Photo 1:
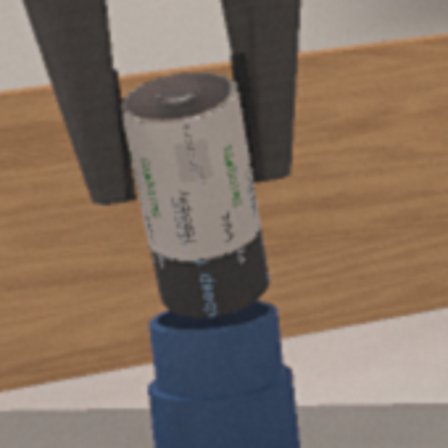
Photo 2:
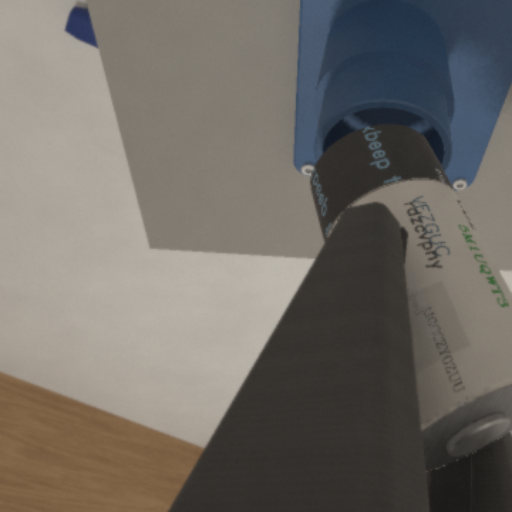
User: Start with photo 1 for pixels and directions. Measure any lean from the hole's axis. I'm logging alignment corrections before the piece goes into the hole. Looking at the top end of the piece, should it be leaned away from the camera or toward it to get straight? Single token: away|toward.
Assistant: away
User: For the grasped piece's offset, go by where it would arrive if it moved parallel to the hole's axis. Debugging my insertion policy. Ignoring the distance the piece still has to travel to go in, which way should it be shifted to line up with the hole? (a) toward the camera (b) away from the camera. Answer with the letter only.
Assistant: a
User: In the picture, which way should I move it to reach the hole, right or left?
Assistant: left
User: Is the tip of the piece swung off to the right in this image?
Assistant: Yes.
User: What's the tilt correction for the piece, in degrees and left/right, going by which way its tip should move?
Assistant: 4° left
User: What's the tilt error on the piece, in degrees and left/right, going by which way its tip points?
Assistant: 4° right
